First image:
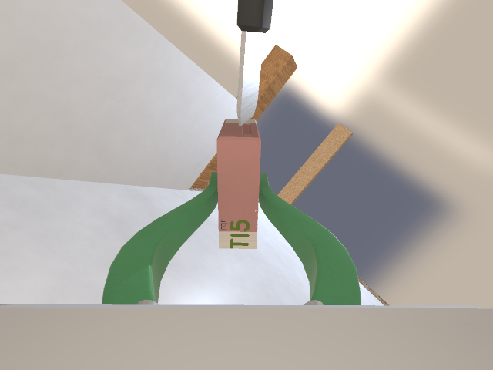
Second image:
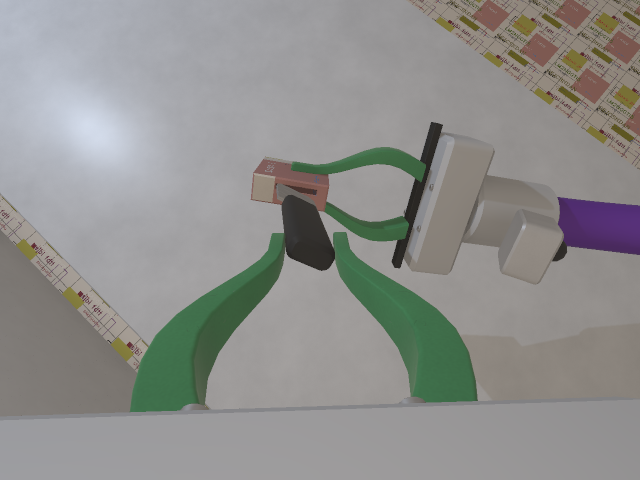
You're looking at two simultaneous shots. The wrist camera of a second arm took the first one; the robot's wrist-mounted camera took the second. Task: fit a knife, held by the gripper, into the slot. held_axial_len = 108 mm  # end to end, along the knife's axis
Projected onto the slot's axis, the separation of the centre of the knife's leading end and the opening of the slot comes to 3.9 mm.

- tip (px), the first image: (246, 120)
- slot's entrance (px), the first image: (246, 128)
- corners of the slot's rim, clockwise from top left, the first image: (243, 123), (249, 123), (250, 134), (242, 133)
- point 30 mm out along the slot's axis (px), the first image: (248, 64)
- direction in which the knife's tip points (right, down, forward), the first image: [-0.09, 0.86, 0.49]
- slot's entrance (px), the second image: (296, 189)
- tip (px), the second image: (294, 190)
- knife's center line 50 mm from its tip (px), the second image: (300, 212)
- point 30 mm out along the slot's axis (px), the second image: (292, 202)
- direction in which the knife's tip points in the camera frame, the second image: [-0.15, -0.38, 0.91]
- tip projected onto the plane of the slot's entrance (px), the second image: (295, 189)
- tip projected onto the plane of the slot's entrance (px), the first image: (246, 128)
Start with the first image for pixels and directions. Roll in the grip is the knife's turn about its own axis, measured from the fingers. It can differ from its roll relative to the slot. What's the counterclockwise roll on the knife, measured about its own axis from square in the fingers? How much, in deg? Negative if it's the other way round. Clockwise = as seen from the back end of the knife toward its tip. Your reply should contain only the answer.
-29
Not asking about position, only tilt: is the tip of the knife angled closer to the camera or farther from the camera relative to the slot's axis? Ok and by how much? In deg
farther, 7°
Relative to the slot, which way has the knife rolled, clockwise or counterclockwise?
clockwise
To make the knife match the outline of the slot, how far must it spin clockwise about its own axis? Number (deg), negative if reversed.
-19
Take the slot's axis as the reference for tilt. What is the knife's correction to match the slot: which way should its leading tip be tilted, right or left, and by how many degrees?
Right, 3 degrees
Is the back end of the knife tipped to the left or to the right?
right
